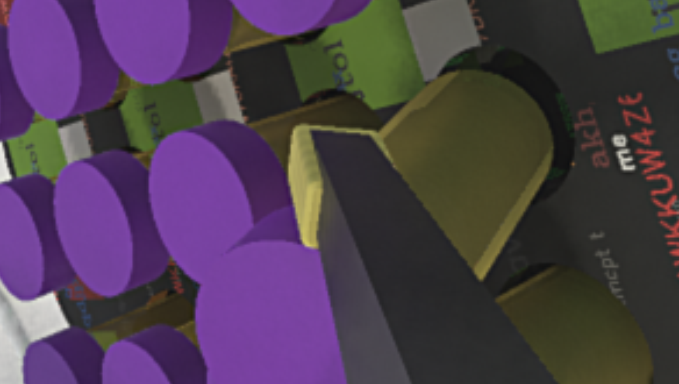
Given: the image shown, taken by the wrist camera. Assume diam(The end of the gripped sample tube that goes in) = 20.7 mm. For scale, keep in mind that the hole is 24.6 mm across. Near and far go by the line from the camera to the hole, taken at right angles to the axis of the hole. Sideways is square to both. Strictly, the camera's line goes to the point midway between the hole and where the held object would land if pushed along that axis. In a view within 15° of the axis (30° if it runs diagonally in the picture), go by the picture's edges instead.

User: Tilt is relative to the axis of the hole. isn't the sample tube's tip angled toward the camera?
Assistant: no

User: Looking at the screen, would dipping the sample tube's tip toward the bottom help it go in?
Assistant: Yes

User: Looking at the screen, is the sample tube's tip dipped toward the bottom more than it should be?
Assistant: No

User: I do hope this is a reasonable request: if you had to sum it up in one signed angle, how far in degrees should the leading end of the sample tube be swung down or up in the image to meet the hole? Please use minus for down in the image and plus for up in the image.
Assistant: -13°
